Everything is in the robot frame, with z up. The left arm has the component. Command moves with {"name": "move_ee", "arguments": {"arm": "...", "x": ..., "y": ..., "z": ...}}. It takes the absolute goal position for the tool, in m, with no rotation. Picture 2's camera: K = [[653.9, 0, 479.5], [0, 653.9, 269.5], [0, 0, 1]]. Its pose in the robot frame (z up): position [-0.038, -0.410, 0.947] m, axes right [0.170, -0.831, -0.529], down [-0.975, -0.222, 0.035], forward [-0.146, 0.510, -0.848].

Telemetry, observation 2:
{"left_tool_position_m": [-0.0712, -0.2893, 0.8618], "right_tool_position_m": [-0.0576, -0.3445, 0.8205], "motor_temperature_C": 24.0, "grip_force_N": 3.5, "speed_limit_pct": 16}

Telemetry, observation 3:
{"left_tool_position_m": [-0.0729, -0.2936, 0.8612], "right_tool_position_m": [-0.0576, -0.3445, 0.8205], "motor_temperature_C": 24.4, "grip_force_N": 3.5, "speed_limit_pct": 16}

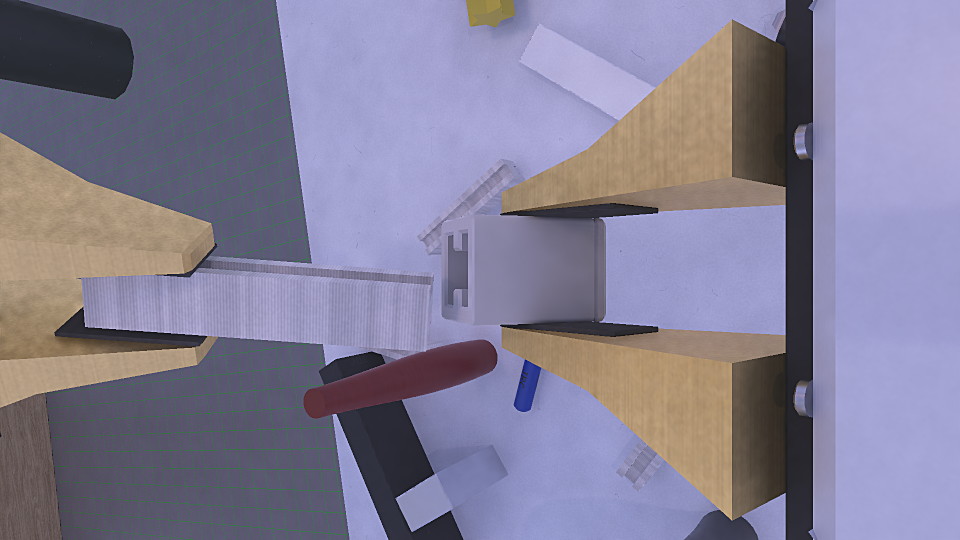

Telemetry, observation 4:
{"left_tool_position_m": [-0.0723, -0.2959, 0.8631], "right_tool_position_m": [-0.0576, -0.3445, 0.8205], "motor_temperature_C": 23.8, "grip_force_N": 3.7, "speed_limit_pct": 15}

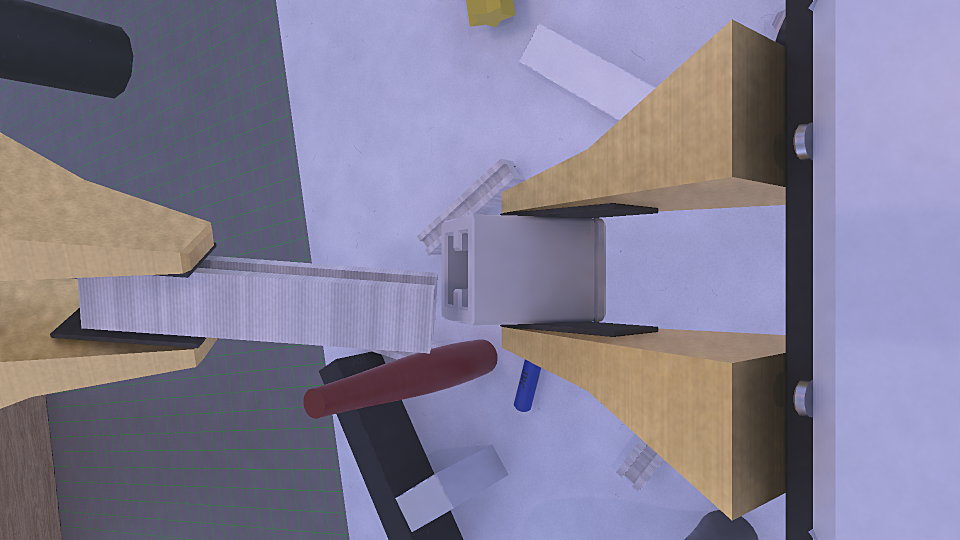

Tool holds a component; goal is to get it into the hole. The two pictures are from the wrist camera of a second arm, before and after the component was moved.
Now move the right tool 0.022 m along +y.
{"name": "move_ee", "arguments": {"arm": "right", "x": -0.0576, "y": -0.3225, "z": 0.8205}}
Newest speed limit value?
15%
